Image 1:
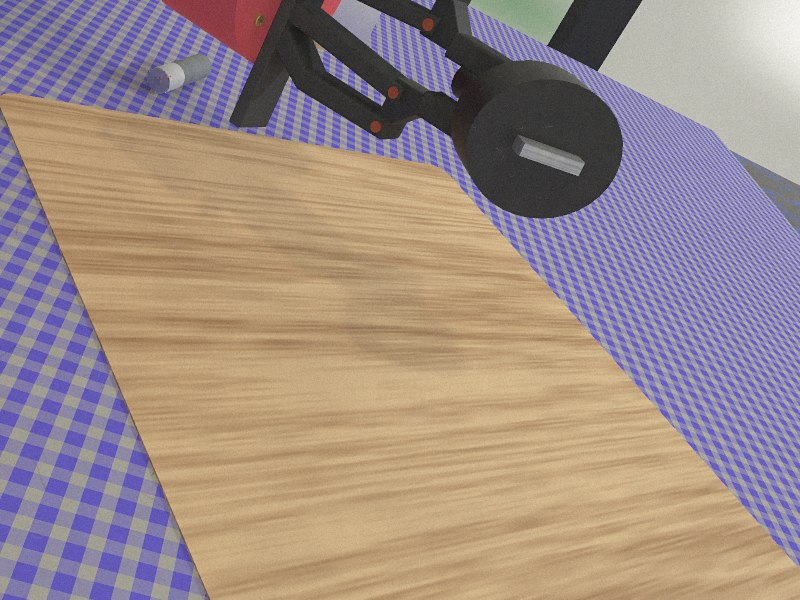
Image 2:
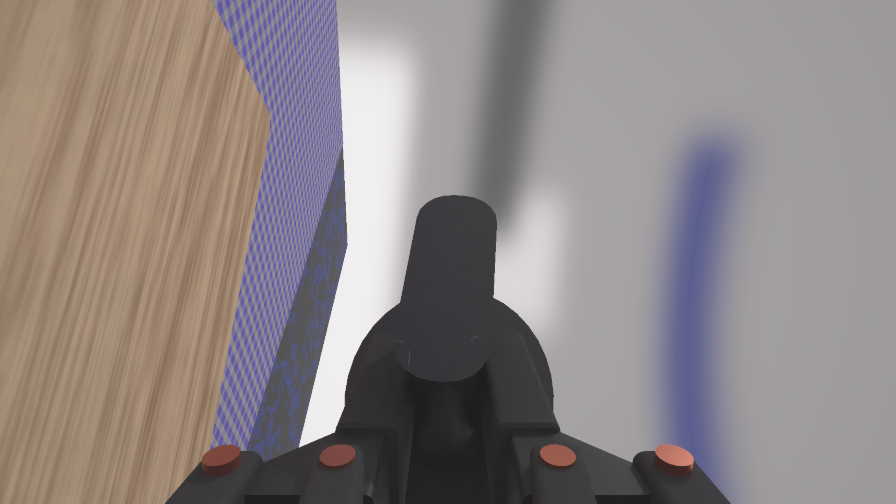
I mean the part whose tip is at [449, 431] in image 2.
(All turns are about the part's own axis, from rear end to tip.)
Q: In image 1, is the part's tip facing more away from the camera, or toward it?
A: Toward
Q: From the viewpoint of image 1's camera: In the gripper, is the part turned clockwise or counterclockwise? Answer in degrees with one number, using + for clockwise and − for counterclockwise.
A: -6
